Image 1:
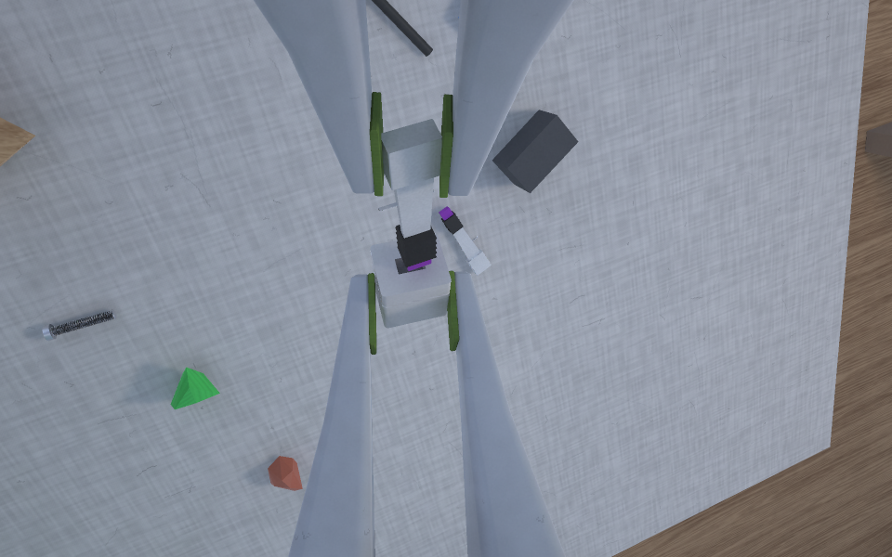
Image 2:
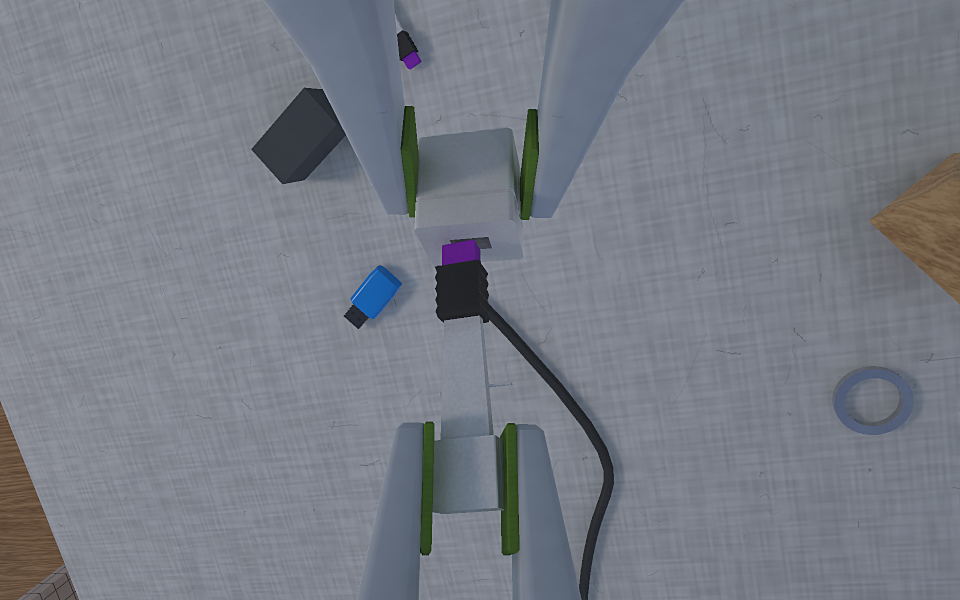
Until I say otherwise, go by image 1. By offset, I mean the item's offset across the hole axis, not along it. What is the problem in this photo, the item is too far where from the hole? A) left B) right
B
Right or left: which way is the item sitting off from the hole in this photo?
right
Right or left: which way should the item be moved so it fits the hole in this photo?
left
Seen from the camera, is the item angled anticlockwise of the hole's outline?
Yes
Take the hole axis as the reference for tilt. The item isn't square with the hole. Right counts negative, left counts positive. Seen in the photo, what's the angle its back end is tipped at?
2.2°
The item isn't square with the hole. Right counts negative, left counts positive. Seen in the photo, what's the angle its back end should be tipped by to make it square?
-2.2°
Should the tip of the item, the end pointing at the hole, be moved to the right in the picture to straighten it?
No
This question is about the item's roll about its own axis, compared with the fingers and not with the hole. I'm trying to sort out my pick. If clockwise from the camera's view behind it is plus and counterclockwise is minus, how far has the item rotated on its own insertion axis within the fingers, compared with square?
-21.3°
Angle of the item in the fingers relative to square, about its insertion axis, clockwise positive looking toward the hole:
-21.3°
